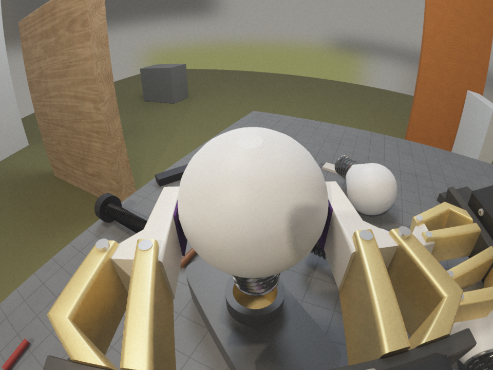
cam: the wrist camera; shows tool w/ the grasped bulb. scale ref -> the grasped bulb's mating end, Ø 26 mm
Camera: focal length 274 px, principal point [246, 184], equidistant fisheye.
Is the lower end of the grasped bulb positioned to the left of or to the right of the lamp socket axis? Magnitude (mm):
Right, 0.5 mm
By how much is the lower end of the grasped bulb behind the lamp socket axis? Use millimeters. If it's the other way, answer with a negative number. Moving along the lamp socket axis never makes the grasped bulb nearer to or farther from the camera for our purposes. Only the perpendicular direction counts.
-2.7
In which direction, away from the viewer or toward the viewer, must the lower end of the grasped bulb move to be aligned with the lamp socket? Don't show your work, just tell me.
Away
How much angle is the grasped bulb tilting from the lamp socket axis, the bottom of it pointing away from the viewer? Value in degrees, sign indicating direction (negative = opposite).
11
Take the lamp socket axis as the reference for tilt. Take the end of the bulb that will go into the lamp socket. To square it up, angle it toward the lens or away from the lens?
Toward the lens
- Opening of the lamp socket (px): [255, 290]
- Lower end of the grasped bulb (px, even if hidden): [256, 276]
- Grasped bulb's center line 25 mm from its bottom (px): [255, 251]
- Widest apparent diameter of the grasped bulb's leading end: 43 px
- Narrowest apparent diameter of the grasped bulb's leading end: 37 px
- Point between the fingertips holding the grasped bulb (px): [251, 205]
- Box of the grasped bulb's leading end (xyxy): [234, 257, 278, 295]
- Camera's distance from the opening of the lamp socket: 16.7 cm
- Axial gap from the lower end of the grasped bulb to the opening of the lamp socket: 17.5 mm
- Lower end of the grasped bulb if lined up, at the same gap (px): [255, 272]
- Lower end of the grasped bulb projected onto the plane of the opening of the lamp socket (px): [255, 293]
